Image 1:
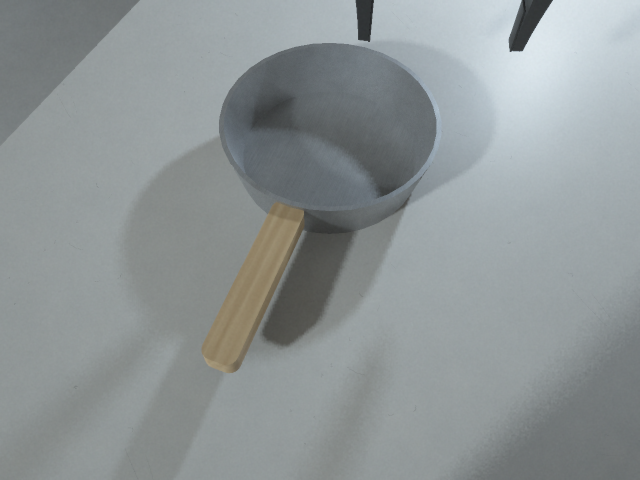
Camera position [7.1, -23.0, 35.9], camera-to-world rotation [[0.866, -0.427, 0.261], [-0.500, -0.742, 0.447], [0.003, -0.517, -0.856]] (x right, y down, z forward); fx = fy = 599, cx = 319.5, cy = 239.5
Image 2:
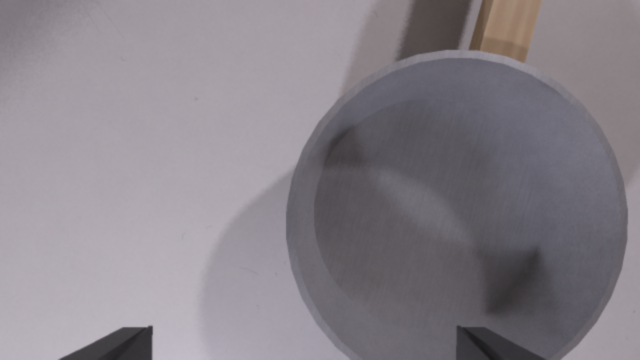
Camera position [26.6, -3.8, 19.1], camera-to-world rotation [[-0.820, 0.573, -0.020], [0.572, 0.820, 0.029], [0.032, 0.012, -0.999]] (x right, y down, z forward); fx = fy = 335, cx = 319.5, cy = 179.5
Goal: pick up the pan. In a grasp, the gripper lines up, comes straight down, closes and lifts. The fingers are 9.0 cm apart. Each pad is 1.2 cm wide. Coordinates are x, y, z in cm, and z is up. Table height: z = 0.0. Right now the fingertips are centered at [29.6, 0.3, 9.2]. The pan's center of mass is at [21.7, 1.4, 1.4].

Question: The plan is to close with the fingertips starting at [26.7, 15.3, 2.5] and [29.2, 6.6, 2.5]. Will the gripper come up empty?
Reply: Yes
